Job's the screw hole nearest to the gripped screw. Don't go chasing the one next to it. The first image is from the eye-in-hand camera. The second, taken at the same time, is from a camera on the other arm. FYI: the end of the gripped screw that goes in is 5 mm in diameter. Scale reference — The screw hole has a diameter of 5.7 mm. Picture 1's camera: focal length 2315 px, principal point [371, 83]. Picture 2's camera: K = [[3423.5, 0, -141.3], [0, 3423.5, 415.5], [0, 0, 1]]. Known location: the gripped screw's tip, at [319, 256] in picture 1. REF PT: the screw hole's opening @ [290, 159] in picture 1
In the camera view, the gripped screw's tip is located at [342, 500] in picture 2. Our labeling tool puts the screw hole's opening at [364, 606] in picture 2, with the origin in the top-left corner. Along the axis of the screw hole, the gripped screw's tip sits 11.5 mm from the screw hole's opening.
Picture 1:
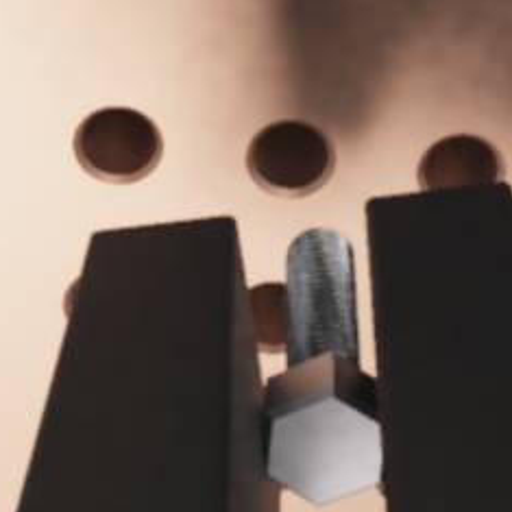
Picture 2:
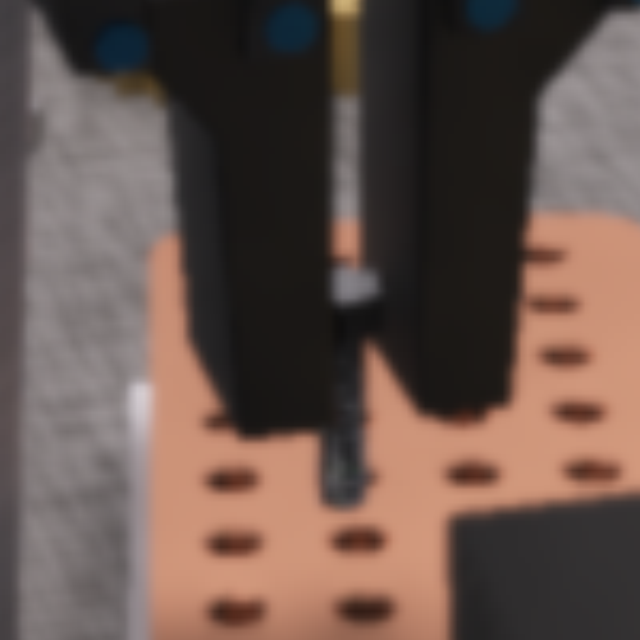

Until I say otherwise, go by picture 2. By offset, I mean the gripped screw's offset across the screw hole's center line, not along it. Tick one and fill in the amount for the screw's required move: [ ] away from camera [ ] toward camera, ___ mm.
Toward camera, 1.1 mm
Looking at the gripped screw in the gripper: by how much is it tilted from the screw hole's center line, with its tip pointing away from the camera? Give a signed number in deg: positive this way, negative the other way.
1.5
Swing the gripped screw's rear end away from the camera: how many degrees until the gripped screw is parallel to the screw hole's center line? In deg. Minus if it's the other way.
1.5
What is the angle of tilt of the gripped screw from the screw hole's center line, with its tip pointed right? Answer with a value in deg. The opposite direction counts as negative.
-0.3
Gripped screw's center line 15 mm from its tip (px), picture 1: [323, 372]
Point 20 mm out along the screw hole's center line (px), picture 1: [292, 305]
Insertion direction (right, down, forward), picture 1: [-0.04, -0.46, 0.89]
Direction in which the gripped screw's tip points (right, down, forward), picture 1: [-0.04, -0.43, 0.90]
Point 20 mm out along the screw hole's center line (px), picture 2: [364, 429]
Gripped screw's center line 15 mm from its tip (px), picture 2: [342, 366]
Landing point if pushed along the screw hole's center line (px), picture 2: [343, 601]
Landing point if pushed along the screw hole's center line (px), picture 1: [317, 175]
